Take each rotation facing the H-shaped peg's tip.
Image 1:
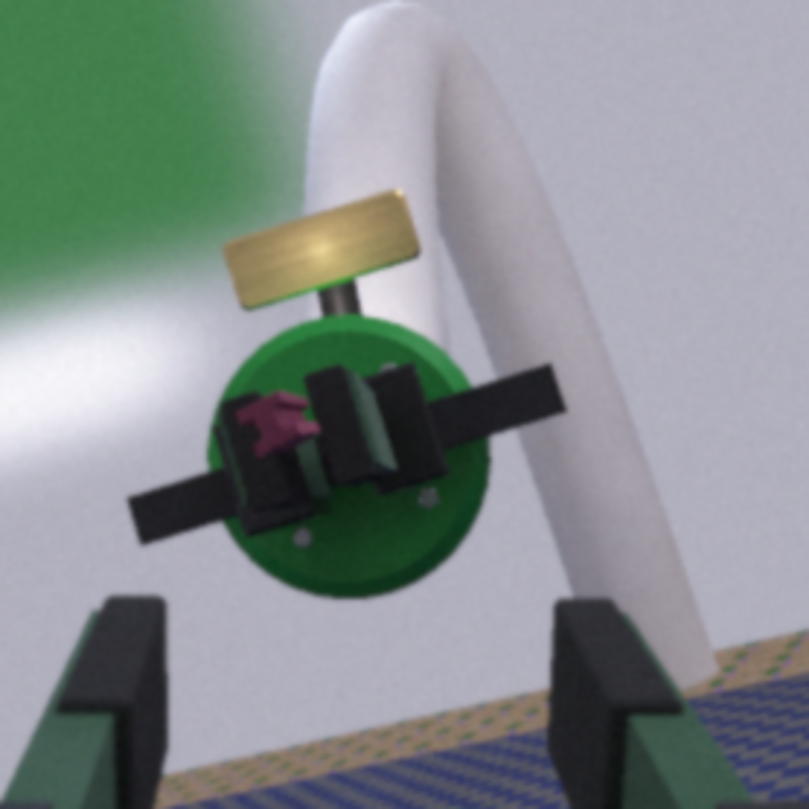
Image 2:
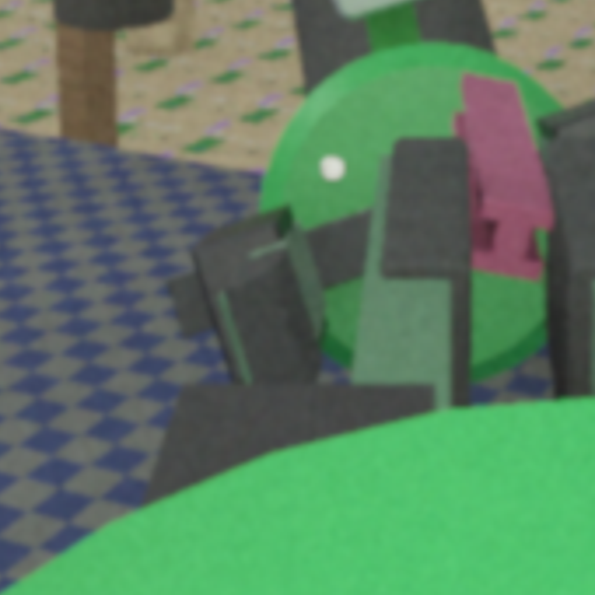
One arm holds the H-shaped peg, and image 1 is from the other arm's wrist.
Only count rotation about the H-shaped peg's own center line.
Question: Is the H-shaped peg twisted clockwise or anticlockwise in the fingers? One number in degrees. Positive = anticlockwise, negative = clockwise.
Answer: 11
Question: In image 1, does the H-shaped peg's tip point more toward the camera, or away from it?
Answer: Toward
